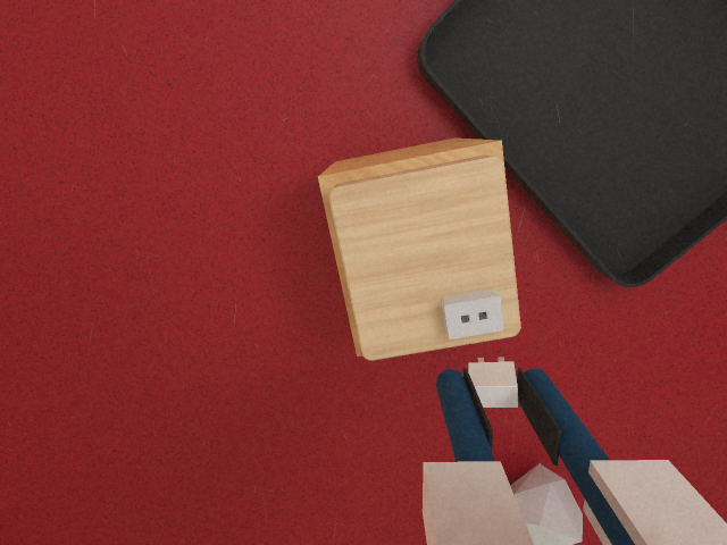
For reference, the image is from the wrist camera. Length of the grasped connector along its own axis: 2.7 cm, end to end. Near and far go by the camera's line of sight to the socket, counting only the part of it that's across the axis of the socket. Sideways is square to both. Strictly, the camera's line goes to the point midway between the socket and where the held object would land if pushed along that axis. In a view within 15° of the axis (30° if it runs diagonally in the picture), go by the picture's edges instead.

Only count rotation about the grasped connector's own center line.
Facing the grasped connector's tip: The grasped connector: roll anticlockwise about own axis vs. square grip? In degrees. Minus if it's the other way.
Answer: -8
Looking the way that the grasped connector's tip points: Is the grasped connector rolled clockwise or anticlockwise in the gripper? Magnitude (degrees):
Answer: 8 degrees anticlockwise
